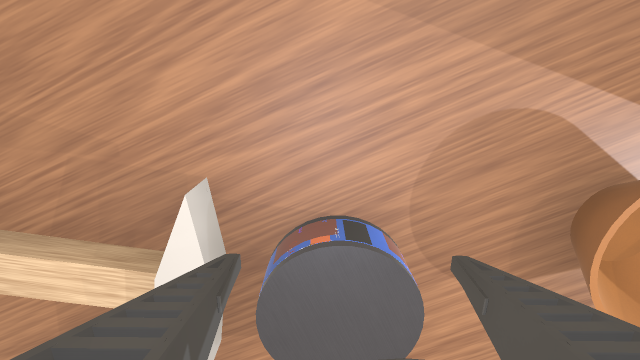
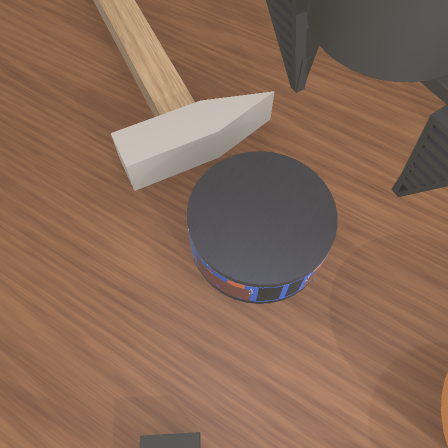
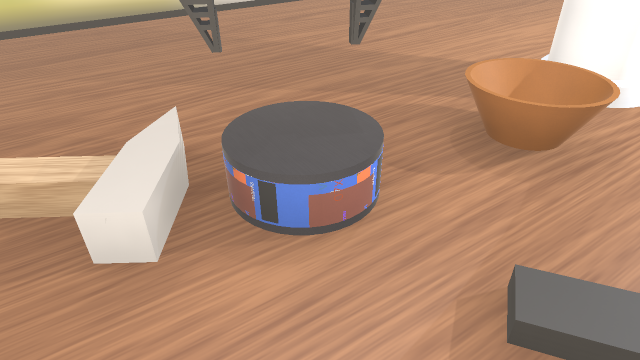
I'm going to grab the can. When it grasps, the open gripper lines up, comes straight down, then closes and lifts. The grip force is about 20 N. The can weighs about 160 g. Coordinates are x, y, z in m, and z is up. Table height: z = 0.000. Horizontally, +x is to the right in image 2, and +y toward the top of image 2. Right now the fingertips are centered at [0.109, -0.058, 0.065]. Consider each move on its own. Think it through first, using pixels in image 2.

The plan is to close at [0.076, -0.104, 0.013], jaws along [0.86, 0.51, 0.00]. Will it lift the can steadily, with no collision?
Open fingertips: [222, 283] and [328, 223]
Their height above the table: 0.013 m
Way in: a finger hits the can at [218, 266].
Answer: No.

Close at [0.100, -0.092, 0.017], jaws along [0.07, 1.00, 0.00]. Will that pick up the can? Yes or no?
Open fingertips: [318, 292] and [315, 177]
Their height above the table: 0.017 m
Way in: clear.
The fingers overlap it by 0.018 m from their tips.
They meet a corner or a slope.
That's too steep for friction to hold.
Answer: No

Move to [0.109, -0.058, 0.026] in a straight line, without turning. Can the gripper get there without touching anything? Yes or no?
Path of the gripper's tip: [344, 136] to [329, 176]
Height above the table: 0.065 m to 0.026 m
Nothing is in the way.
Answer: Yes
